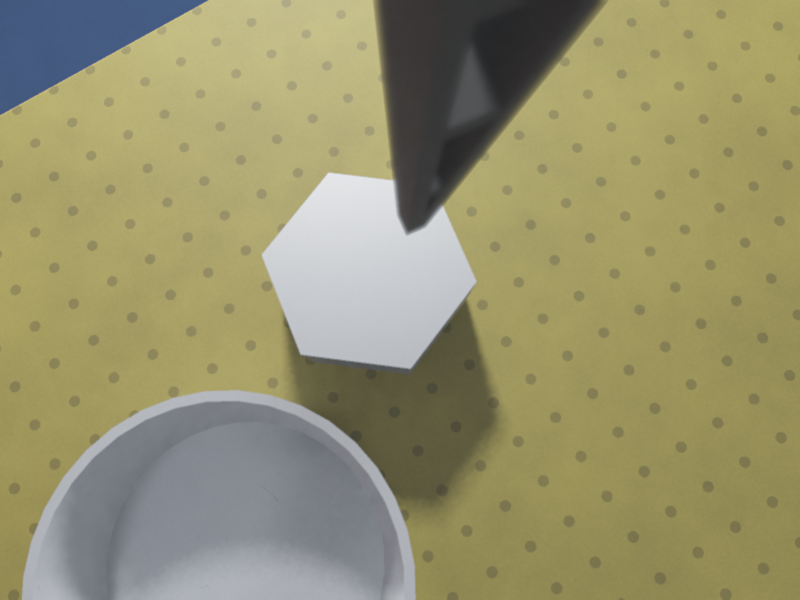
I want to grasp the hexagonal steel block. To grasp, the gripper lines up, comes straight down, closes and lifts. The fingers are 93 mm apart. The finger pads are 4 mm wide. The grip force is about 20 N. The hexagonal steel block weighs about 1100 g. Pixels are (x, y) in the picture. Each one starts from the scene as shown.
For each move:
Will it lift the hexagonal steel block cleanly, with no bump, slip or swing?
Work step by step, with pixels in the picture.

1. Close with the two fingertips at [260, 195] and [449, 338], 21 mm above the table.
Way in: clear.
The fingers overlap it by 16 mm from their tips.
Width at the pads: 67 mm
Once gripped, the pads press on it head-on.
Weight: about 1100 g
Center of mass: [371, 278], 1 mm horizontally from the middle of where it's gripped
The pads can hold that.
Answer: Yes

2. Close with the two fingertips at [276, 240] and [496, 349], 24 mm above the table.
Way in: clear.
The fingers overlap it by 12 mm from their tips.
Width at the pads: 69 mm
Once gripped, the pads press on it about 10° from head-on.
Weight: about 1100 g
Center of mass: [371, 278], 4 mm horizontally from the middle of where it's gripped
The pads can hold that.
Answer: Yes

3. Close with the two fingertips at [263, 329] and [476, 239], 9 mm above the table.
Way in: clear.
The fingers overlap it by 27 mm from their tips.
Width at the pads: 67 mm
Once gripped, the pads press on it head-on.
Weight: about 1100 g
Center of mass: [371, 278], 1 mm horizontally from the middle of where it's gripped
The pads can hold that.
Answer: Yes

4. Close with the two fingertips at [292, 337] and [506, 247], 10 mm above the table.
Way in: clear.
The fingers overlap it by 26 mm from their tips.
Width at the pads: 67 mm
Once gripped, the pads press on it head-on.
Weight: about 1100 g
Center of mass: [371, 278], 8 mm horizontally from the middle of where it's gripped
The pads can hold that.
Answer: Yes

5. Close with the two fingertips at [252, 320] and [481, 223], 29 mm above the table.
Way in: clear.
The fingers overlap it by 8 mm from their tips.
Width at the pads: 67 mm
Once gripped, the pads press on it head-on.
Weight: about 1100 g
Center of mass: [371, 278], 1 mm horizontally from the middle of where it's gripped
The pads can hold that.
Answer: Yes
